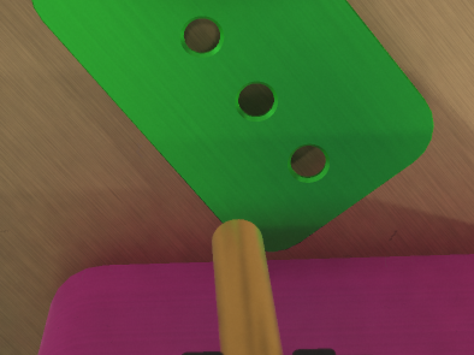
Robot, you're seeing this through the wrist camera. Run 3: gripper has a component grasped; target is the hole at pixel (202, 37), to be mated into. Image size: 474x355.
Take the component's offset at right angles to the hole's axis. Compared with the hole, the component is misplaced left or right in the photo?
Right

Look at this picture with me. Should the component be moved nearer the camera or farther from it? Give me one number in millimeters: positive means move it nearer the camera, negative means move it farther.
+10.2 mm

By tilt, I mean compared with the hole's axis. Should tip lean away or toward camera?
away

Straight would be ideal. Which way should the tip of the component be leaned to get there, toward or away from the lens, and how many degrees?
Away from the lens, 2°
